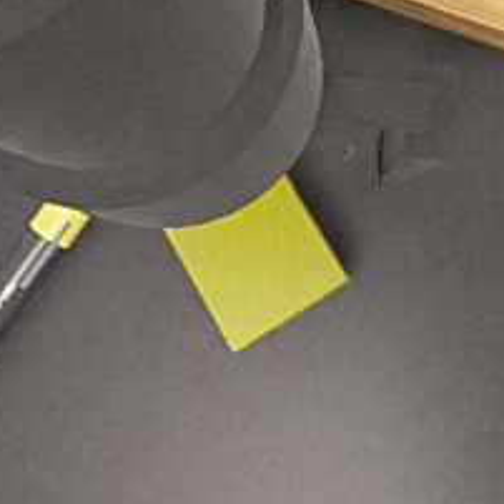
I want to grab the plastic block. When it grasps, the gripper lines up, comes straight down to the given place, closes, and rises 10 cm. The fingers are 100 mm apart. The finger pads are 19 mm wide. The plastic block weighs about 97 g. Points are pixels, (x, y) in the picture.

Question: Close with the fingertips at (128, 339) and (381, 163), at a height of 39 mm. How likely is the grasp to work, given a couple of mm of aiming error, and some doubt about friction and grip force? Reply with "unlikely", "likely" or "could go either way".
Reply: could go either way
